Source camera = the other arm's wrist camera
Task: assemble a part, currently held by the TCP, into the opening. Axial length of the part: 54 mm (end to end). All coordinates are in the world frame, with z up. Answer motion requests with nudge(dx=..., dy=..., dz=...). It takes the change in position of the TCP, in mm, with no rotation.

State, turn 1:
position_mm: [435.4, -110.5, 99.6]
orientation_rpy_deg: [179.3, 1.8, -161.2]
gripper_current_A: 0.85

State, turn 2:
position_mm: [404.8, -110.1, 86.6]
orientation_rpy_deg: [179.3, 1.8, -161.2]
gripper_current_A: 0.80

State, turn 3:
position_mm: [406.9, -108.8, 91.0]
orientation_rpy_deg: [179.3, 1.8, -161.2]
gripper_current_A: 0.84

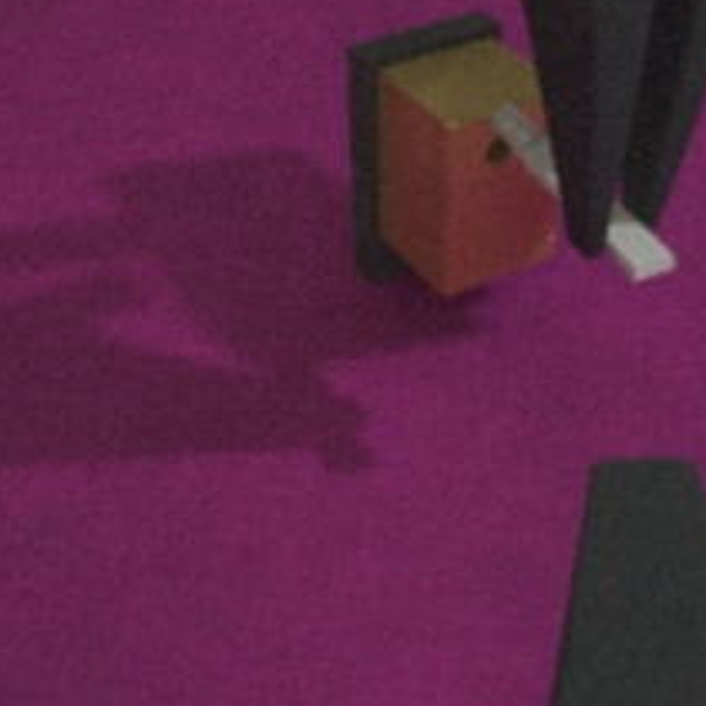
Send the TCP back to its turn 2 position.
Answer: nudge(dx=-2.1, dy=-1.3, dz=-4.4)

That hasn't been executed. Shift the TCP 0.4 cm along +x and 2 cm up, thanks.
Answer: nudge(dx=4.0, dy=0.0, dz=20.0)
